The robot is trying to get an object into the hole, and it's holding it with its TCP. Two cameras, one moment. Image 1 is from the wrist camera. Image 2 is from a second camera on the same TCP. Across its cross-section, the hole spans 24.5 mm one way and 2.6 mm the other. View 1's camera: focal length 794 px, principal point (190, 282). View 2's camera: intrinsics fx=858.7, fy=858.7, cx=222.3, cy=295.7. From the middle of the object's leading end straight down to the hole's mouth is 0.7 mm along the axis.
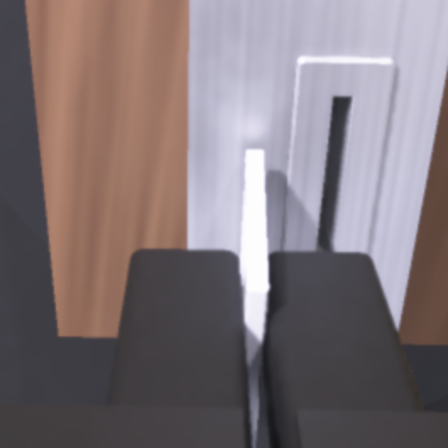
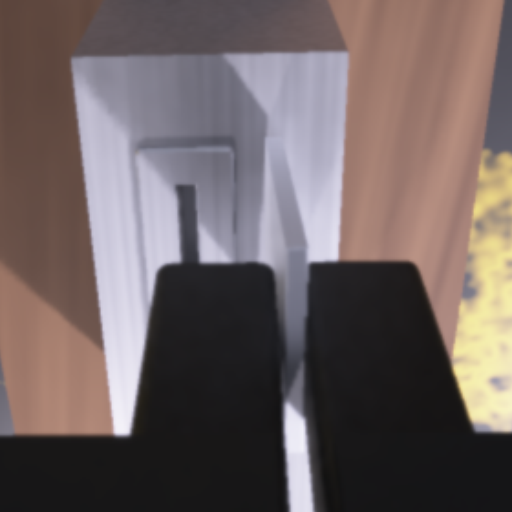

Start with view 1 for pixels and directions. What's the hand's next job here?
Tilt the object's rear end 2° to the right and 2° toward the viewer, pivoting on its leading end. Shift the object 12.4 mm to the right and 4.0 mm toward the viewer. Then slide it straight in.
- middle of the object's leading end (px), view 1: (250, 226)
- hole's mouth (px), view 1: (333, 182)
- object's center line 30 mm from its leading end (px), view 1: (251, 365)
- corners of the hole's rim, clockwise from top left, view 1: (333, 97), (353, 97), (333, 258), (315, 258)
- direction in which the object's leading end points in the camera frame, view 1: [0.06, -0.58, 0.81]
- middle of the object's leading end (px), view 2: (272, 225)
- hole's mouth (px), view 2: (189, 268)
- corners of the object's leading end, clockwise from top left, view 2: (264, 136), (281, 136), (279, 304), (264, 305)
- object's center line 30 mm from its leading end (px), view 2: (293, 347)
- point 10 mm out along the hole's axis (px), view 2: (186, 307)
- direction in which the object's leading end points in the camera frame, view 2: [-0.02, -0.48, 0.88]
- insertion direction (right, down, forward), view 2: [0.01, -0.52, 0.85]
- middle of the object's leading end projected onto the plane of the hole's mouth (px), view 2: (272, 222)
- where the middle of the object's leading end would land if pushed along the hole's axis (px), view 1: (249, 223)
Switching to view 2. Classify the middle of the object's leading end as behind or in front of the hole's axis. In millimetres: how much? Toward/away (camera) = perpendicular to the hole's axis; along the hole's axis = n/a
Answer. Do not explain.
in front, 7.0 mm
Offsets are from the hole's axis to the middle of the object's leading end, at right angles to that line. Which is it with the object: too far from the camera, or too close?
Too close to the camera, 7.0 mm.
